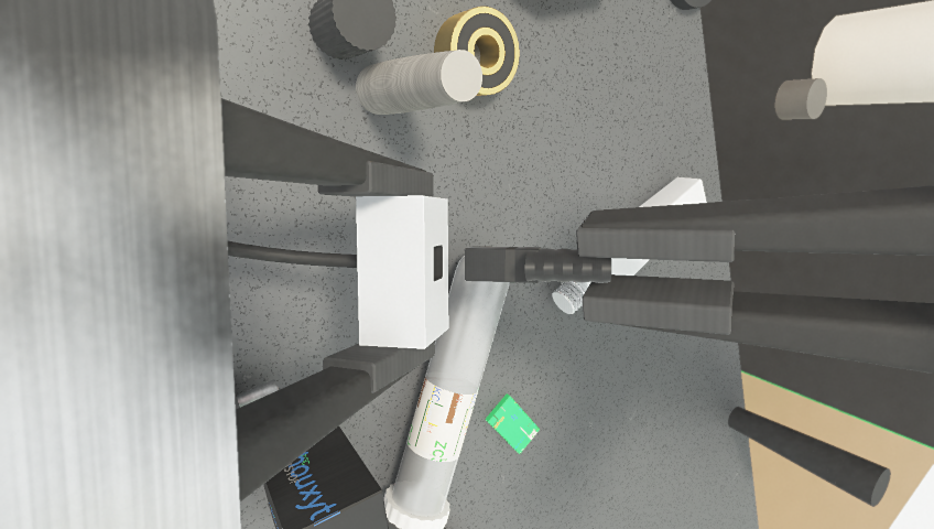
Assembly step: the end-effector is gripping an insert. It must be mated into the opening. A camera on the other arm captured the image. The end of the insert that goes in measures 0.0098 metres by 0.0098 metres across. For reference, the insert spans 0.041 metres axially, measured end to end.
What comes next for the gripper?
It's lined up and straight, so push it straight in.
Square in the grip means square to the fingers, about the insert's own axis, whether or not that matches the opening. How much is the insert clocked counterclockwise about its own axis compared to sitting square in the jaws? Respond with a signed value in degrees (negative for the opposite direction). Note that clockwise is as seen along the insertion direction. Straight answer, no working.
-19
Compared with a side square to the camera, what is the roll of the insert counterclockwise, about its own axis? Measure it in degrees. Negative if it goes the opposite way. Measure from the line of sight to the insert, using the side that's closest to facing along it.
5
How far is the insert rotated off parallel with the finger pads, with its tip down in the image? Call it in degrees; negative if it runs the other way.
-5
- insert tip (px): (468, 263)
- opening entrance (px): (438, 262)
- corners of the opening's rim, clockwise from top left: (433, 247), (442, 245), (442, 277), (433, 281)
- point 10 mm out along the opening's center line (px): (469, 263)
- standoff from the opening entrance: 10 mm
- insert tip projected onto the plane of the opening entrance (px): (438, 262)
